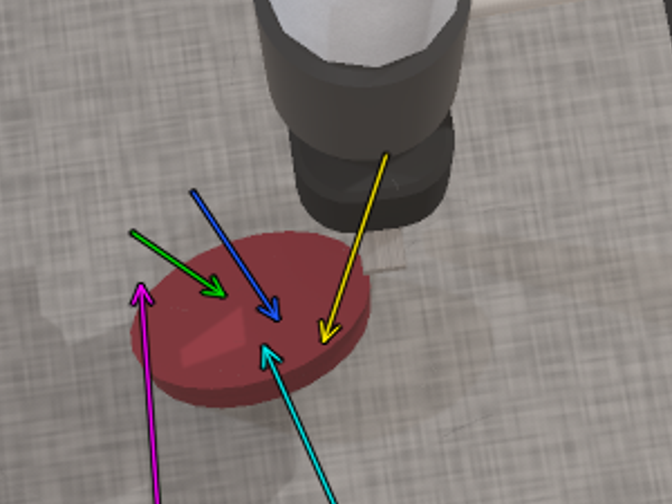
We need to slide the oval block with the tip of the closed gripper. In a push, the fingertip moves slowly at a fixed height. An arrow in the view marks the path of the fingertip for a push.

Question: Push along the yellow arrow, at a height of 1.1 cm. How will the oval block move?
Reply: It slides, and turns clockwise by about 30° (seen from above).
